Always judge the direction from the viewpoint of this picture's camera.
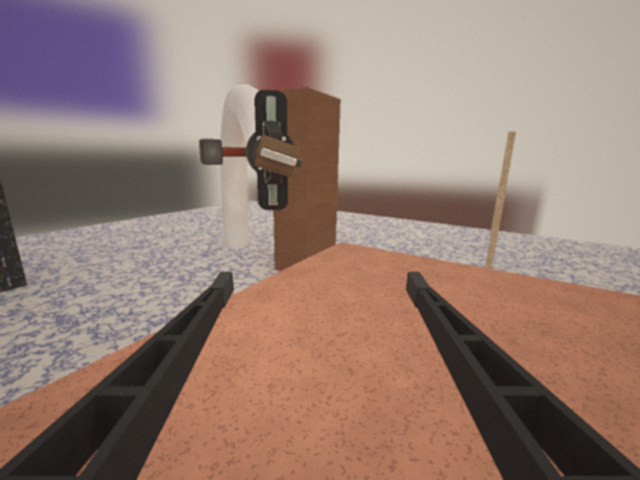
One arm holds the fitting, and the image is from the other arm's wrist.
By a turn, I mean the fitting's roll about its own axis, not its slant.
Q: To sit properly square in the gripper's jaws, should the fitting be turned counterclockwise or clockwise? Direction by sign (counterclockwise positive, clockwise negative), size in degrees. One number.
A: 17
